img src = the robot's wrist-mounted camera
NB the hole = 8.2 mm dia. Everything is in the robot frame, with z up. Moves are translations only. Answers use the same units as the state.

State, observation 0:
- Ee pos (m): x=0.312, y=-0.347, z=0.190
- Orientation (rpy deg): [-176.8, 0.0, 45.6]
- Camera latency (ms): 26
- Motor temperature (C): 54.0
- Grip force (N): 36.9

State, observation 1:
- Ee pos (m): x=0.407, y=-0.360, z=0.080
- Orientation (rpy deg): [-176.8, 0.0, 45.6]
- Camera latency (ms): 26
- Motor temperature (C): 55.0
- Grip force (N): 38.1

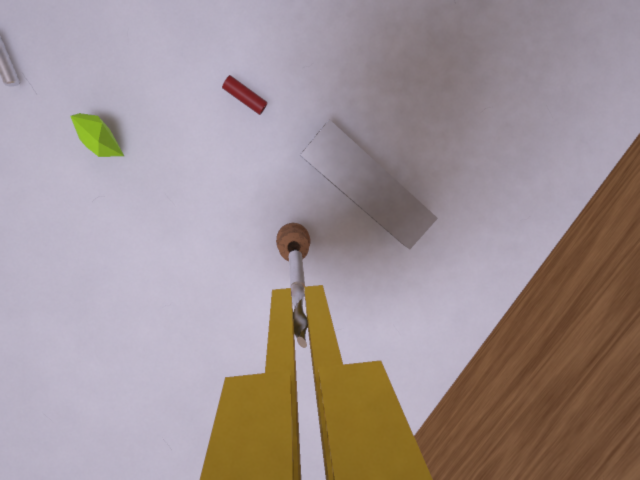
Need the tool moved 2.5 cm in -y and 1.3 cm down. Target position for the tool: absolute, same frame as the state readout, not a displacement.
x=0.407, y=-0.385, z=0.067
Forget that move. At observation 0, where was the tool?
x=0.312, y=-0.347, z=0.190
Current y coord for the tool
-0.360 m
